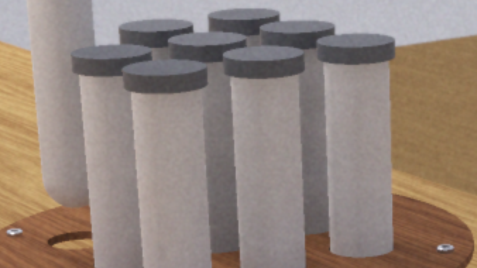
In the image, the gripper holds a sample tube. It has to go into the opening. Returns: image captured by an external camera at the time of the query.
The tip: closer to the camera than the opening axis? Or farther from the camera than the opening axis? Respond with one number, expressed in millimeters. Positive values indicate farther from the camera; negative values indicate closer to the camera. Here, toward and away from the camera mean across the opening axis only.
-0.1
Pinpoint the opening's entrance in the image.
(79, 240)
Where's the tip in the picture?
(76, 206)
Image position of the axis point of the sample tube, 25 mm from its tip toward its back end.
(69, 127)
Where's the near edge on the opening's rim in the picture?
(80, 248)
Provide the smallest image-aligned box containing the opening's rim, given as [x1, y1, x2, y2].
[47, 231, 111, 249]
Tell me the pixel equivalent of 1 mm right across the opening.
3.2
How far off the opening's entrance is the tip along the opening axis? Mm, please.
10.9 mm
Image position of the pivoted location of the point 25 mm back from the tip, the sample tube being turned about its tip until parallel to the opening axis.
(69, 127)
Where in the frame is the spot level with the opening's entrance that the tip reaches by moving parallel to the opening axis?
(79, 240)
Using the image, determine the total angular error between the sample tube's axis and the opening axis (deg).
0
